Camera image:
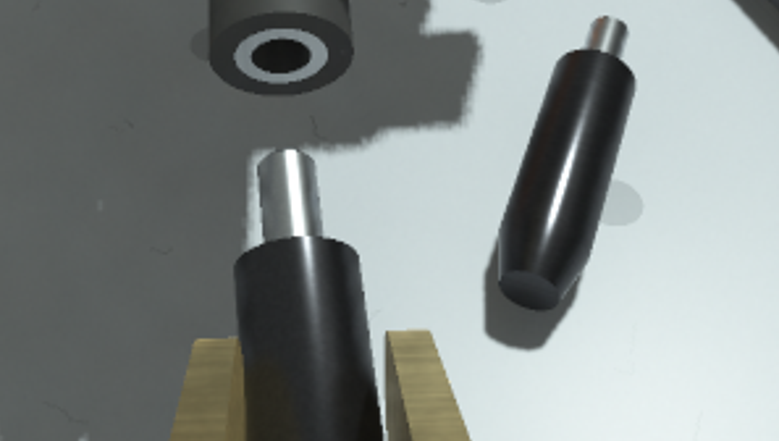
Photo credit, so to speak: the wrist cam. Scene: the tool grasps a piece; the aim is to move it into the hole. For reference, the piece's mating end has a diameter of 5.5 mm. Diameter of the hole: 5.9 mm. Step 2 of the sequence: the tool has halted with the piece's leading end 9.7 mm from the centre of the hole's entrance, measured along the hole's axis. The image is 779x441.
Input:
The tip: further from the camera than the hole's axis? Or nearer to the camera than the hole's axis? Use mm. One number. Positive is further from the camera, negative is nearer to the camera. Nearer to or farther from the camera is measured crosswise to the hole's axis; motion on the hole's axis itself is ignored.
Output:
3
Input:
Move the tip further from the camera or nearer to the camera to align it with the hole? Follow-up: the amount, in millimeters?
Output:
Nearer, 3 mm
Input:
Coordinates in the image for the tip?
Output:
(285, 158)
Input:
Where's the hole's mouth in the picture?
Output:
(281, 56)
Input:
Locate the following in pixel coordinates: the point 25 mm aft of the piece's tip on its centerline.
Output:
(312, 422)
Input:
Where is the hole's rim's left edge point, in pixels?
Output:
(250, 57)
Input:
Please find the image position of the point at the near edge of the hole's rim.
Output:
(280, 38)
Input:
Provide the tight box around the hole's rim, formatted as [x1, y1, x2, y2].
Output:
[251, 38, 311, 73]
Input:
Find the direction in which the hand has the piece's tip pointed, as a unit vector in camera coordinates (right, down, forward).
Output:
[-0.07, -0.79, 0.61]
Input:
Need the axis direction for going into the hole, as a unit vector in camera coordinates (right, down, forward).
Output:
[-0.02, -0.79, 0.61]
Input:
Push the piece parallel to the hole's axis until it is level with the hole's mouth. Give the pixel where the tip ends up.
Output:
(281, 74)
